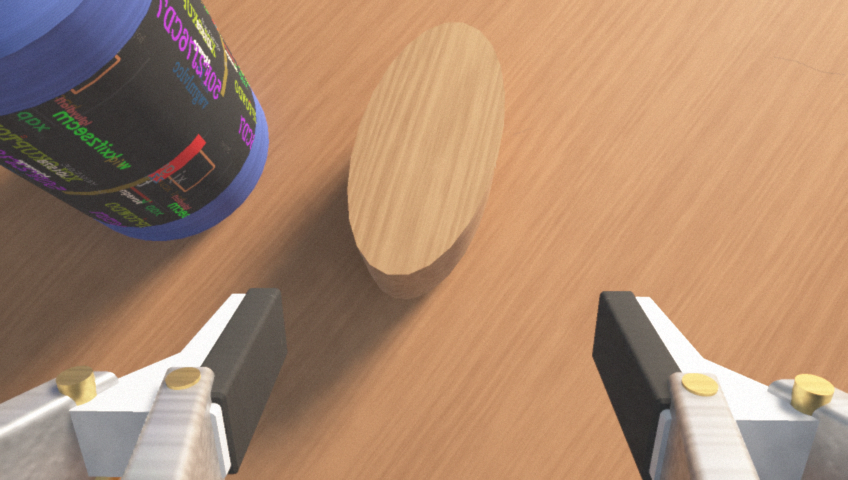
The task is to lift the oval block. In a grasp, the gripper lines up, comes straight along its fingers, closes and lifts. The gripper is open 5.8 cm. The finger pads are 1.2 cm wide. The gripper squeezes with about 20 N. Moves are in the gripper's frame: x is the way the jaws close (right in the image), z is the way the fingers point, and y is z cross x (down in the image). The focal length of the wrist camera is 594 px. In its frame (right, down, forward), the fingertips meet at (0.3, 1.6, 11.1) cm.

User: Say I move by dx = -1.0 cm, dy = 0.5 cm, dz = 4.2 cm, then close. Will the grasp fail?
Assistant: Yes.
